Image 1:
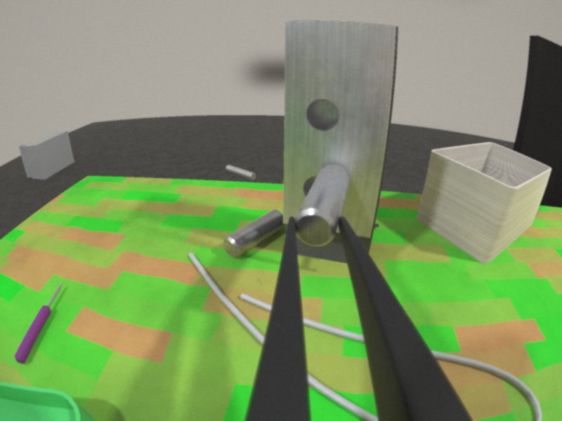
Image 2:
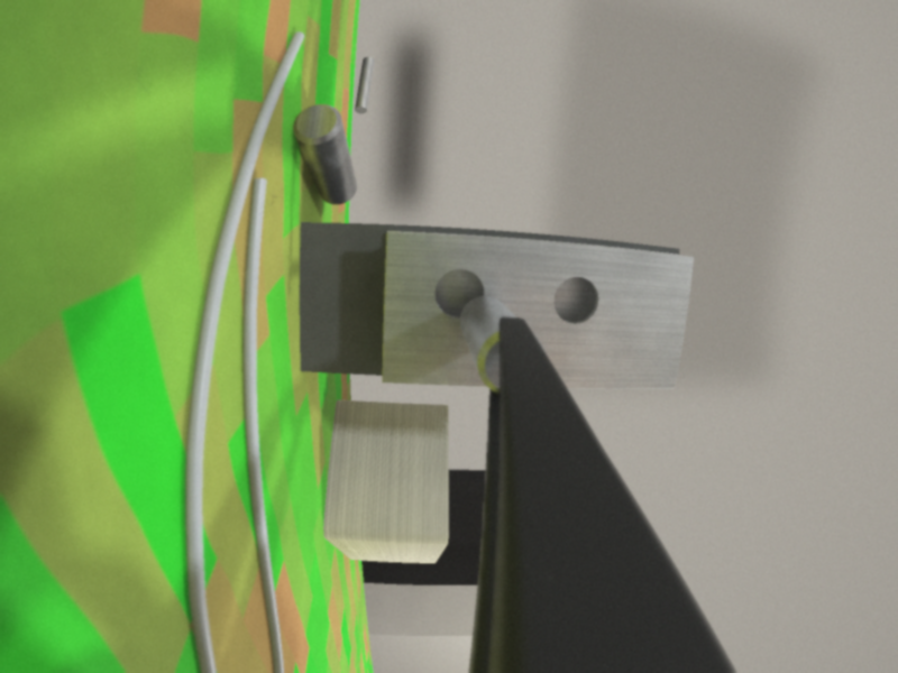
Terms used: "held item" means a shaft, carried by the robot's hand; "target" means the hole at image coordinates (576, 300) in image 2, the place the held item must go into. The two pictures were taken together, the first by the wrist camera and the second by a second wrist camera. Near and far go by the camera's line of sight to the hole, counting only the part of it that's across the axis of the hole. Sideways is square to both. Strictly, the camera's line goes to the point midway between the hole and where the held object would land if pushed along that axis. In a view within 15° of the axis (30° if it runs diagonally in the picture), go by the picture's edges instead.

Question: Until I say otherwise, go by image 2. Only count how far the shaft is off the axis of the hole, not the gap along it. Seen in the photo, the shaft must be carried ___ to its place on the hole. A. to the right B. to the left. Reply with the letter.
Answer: A
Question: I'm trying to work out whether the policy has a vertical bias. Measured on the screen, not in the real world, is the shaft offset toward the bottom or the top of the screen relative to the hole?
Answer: Bottom
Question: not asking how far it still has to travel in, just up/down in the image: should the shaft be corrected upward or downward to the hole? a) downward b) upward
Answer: b
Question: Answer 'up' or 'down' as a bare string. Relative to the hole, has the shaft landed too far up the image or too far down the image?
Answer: down
